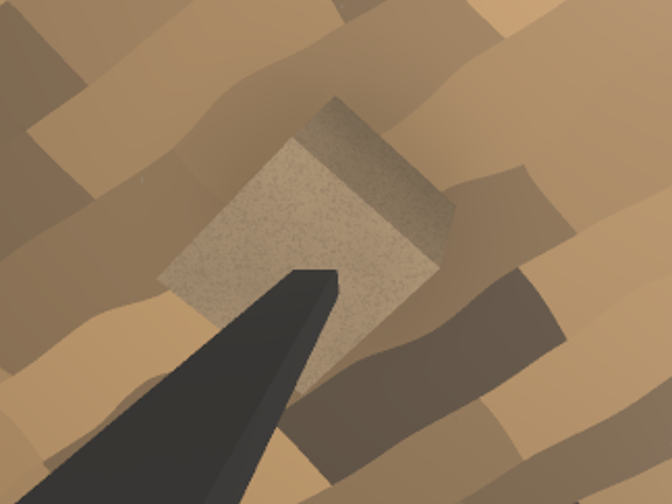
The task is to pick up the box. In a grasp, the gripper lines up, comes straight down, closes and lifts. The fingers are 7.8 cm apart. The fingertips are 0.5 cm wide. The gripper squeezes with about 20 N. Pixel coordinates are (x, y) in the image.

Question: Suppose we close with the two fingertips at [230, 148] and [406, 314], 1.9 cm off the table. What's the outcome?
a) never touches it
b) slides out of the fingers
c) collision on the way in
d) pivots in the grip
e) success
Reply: e
